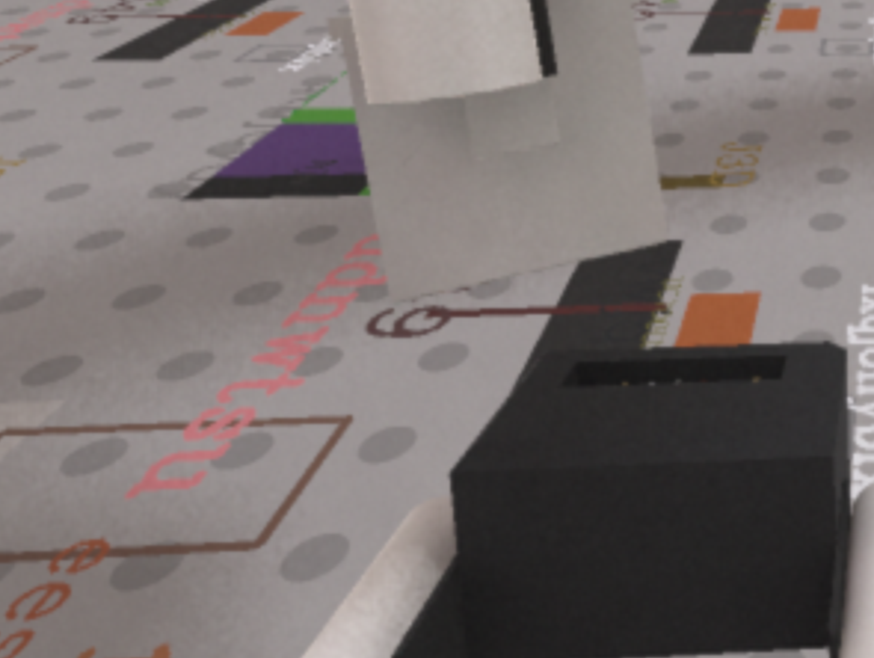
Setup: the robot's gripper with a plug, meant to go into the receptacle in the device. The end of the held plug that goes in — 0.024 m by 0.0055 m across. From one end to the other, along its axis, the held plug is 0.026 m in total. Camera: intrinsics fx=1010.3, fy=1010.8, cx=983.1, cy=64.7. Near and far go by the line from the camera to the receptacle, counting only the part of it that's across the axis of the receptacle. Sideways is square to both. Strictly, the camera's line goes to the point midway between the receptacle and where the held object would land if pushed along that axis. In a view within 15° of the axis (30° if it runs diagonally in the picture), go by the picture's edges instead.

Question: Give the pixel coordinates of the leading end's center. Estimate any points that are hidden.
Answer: (536, 265)
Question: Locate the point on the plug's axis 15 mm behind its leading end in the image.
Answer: (509, 111)
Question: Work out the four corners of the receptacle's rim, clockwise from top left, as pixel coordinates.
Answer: (576, 362), (786, 354), (780, 379), (558, 387)
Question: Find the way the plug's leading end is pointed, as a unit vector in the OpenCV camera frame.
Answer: [0.12, 0.99, 0.11]
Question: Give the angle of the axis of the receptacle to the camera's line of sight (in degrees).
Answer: 64°
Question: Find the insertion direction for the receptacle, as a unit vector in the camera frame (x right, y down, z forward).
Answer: [0.00, 0.98, 0.17]
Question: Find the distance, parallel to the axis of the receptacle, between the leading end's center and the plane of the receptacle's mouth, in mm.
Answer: 20 mm
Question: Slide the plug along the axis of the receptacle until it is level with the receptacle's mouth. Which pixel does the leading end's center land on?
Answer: (551, 452)
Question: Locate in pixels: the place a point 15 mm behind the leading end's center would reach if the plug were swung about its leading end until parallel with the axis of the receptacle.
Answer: (523, 112)
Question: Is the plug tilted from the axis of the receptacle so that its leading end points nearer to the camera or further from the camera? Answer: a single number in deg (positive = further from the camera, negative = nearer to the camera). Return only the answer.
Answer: -6
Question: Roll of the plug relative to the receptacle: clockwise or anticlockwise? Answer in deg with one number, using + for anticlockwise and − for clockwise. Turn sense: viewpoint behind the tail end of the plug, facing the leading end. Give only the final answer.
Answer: 24
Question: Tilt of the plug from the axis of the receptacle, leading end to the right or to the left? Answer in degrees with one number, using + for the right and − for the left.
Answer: 5
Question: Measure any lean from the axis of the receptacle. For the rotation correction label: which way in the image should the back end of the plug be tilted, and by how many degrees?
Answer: Right, 5°
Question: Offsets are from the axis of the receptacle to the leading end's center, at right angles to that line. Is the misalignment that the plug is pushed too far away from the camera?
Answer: No
